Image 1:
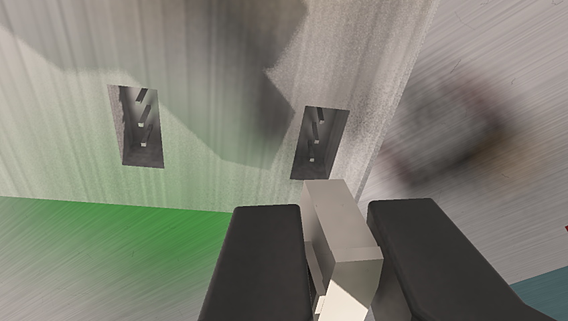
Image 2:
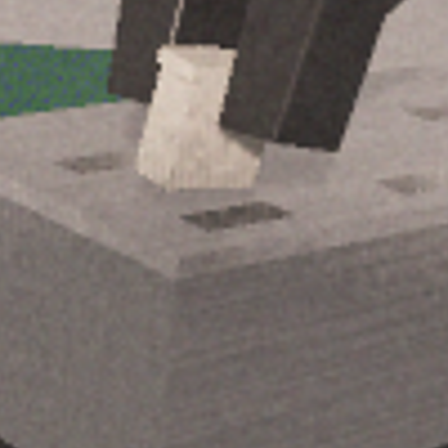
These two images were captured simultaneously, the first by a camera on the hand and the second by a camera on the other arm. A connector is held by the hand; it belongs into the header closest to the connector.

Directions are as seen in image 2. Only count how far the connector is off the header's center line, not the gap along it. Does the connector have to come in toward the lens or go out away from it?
out
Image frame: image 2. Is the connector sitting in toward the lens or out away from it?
in
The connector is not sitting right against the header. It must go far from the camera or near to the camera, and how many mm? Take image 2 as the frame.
Far from the camera, by 7 mm.
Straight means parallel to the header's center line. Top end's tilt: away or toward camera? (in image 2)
toward
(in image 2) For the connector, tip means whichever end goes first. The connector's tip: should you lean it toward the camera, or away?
toward
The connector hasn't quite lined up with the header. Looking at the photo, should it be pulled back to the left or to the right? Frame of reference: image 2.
It should be pulled back to the right.
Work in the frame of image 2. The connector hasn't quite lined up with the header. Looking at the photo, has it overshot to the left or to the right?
It has overshot to the left.
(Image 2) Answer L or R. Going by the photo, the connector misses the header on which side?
L
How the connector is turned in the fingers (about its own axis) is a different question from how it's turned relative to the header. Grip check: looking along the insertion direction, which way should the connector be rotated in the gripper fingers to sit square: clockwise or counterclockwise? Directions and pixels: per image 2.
Counterclockwise
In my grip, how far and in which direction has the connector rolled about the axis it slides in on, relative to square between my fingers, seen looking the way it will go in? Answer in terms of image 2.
8.8° clockwise
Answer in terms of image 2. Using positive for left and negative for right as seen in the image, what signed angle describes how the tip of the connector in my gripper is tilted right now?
10.7°
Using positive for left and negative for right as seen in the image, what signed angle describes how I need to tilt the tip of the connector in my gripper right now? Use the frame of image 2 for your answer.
-10.7°
